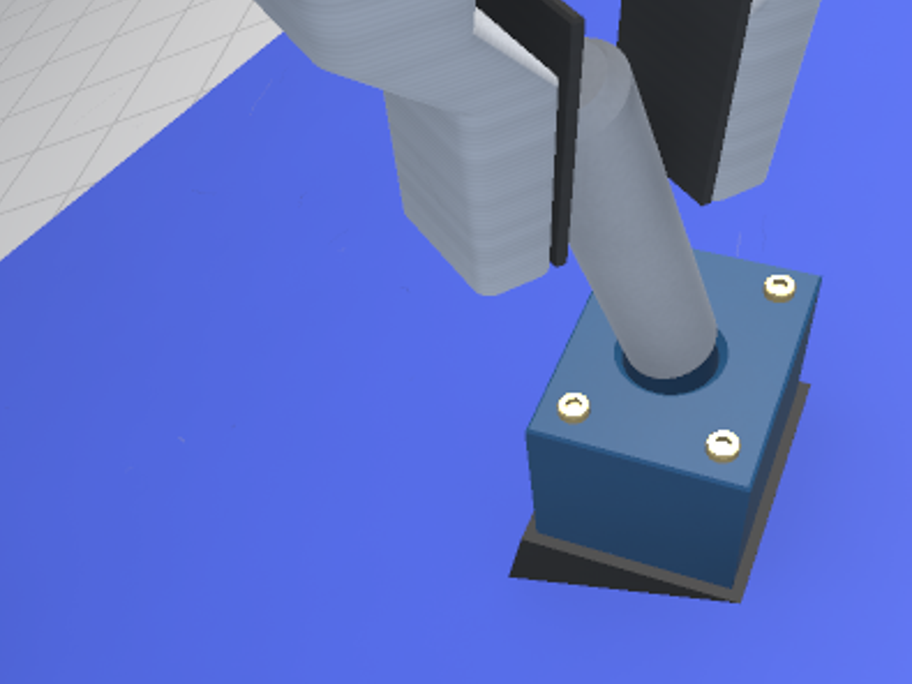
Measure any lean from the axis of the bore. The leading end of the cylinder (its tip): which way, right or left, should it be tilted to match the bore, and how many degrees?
Left, 14°
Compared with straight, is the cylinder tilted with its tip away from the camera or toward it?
It's tilted with its tip away from the camera.
